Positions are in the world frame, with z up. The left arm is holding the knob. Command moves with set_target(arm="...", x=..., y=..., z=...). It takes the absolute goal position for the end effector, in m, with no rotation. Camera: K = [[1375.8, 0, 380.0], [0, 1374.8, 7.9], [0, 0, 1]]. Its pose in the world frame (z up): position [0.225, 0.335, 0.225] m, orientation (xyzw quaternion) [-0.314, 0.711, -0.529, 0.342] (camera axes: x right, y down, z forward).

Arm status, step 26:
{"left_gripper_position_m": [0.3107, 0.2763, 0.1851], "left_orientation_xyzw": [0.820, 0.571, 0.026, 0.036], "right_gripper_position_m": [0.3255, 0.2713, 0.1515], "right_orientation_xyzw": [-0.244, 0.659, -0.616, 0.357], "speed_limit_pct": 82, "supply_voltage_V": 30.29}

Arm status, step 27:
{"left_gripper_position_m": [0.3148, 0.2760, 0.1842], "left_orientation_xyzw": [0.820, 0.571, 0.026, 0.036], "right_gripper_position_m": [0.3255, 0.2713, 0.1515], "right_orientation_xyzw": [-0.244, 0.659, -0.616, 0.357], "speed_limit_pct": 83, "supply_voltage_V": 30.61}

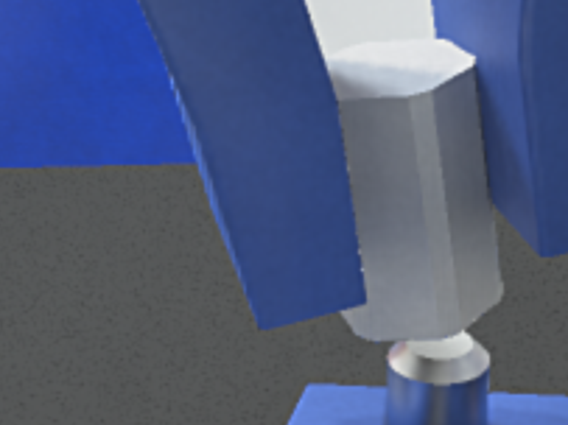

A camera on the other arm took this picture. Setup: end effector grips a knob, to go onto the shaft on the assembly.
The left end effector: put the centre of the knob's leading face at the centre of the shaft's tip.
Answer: set_target(arm="left", x=0.3147, y=0.2746, z=0.1798)

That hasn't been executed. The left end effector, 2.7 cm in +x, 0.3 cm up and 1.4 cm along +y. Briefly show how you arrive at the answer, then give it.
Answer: Now at [0.3148, 0.2760, 0.1842]
Move by [0.0270, 0.0140, 0.0030]
x: 0.3148 + 0.0270 = 0.3418
y: 0.2760 + 0.0140 = 0.2900
z: 0.1842 + 0.0030 = 0.1872
So: set_target(arm="left", x=0.3418, y=0.2900, z=0.1872)
